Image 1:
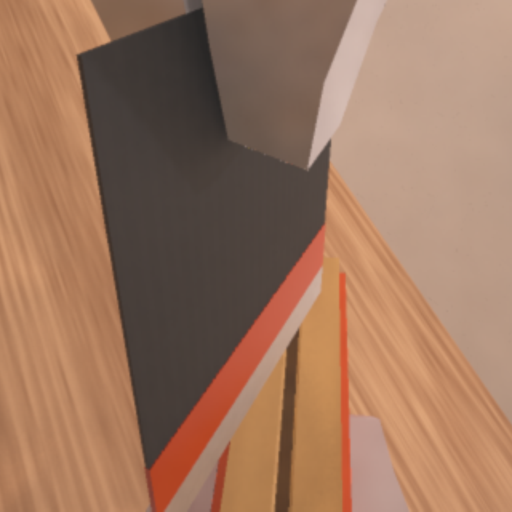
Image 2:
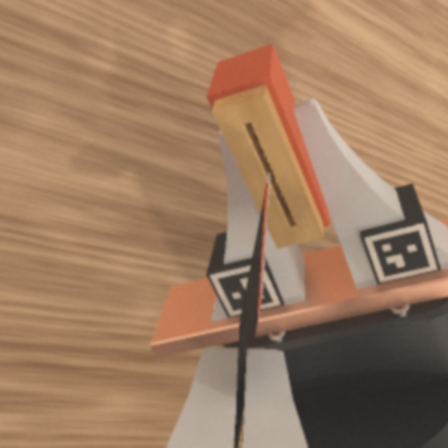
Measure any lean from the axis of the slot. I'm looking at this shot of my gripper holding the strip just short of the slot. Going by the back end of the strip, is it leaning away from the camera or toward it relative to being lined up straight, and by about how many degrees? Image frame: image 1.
Away from the camera, 8°
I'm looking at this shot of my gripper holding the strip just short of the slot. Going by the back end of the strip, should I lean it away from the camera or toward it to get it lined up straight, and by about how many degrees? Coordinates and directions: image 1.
Toward the camera, 8°
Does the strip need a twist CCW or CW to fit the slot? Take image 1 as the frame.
It needs a 23° twist CCW.
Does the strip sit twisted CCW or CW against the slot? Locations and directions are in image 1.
It sits twisted 23° CW.
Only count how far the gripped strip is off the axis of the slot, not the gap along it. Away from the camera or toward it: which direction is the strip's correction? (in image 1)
Away from the camera.
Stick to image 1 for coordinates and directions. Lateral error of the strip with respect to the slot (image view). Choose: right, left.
Left
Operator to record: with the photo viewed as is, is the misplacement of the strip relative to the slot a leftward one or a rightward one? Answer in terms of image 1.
Leftward
